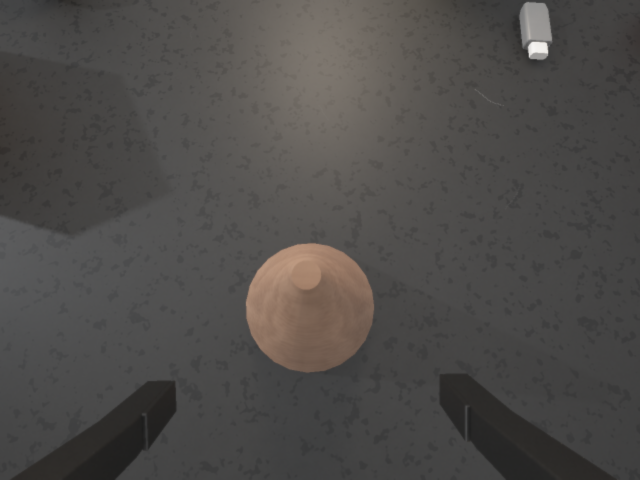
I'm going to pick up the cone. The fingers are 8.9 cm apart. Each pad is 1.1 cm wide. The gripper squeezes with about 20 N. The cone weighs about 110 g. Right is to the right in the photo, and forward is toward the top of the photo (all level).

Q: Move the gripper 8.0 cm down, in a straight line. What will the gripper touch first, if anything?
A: Nothing

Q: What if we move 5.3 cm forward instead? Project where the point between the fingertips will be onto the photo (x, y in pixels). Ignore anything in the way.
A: (309, 243)

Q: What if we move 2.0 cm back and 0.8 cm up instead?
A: (307, 468)

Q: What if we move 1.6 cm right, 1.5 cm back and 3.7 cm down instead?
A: (347, 422)

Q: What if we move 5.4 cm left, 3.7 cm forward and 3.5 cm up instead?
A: (112, 260)
